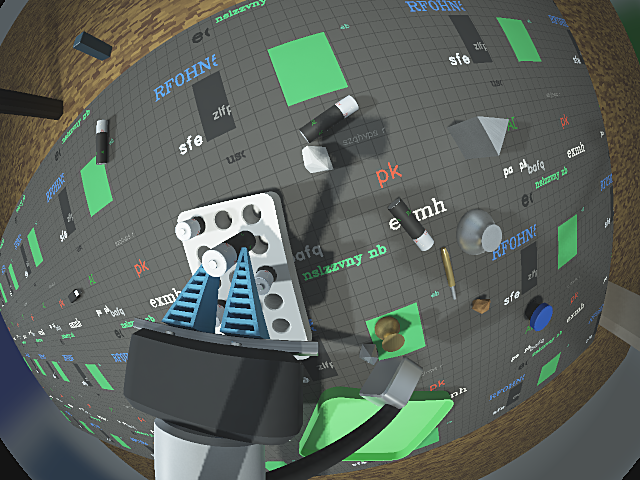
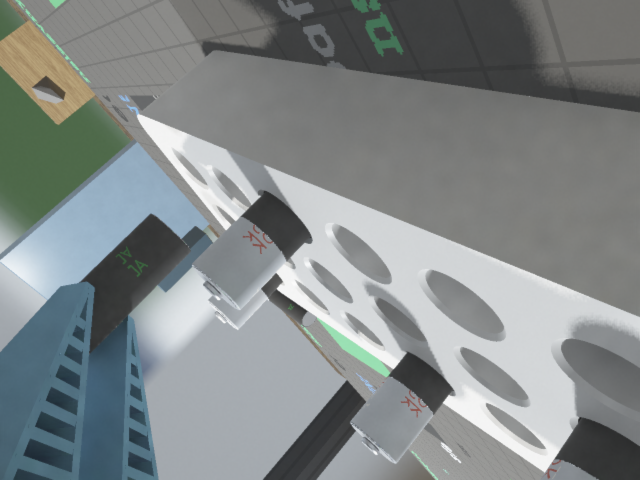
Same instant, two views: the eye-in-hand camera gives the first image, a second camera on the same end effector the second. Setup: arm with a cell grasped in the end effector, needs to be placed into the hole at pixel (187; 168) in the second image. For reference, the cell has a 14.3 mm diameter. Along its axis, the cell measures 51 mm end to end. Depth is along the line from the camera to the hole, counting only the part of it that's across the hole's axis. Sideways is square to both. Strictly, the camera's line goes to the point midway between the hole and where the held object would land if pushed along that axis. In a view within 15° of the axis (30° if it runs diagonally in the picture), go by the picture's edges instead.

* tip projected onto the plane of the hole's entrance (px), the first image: x=253, y=234
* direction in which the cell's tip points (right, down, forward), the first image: [0.02, -0.17, 0.99]
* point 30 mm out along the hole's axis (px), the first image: x=238, y=221

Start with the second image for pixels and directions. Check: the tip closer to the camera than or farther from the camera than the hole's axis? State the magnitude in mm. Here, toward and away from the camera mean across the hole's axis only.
12.3 mm closer

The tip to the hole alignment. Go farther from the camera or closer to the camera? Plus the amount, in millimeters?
12.3 mm farther

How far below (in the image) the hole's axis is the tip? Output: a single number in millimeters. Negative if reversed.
9.6
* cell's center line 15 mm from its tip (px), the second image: x=129, y=273
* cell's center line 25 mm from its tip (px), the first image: x=232, y=250
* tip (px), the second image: x=171, y=231

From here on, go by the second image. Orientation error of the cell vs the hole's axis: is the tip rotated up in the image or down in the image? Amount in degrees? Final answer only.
1 degree up

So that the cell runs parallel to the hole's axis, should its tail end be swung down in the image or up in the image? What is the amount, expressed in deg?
1 degree up
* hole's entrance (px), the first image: x=251, y=214
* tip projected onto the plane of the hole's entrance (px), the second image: x=218, y=187
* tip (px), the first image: x=246, y=240
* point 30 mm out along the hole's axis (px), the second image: x=107, y=241
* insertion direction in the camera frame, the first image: [-0.02, -0.17, 0.98]

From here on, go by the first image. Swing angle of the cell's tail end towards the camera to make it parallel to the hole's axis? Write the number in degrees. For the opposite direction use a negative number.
2
